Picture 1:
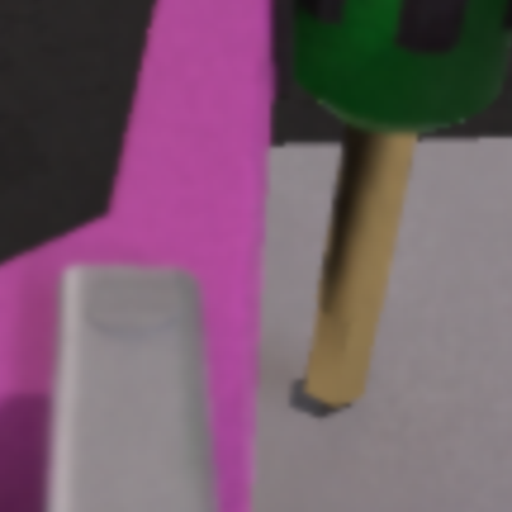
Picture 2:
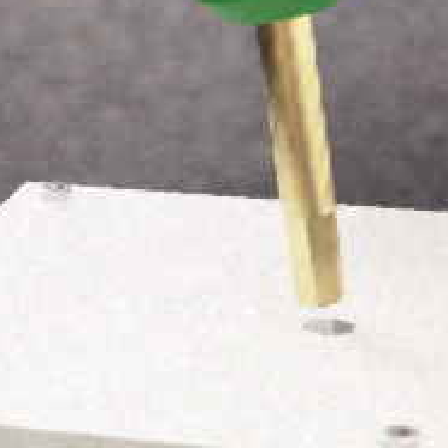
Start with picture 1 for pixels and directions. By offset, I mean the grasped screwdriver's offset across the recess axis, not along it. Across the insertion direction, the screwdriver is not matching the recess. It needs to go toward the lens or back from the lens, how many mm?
Back from the lens, 2 mm.
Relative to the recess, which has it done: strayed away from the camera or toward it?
toward
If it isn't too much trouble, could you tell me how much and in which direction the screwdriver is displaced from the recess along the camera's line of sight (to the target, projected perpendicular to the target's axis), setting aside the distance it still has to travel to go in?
2 mm toward the camera
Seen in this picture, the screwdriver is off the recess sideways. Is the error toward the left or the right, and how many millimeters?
Toward the right, 1 mm
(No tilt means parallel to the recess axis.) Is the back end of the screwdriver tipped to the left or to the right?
right
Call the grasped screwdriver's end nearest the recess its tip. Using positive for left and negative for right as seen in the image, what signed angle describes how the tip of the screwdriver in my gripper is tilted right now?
11°
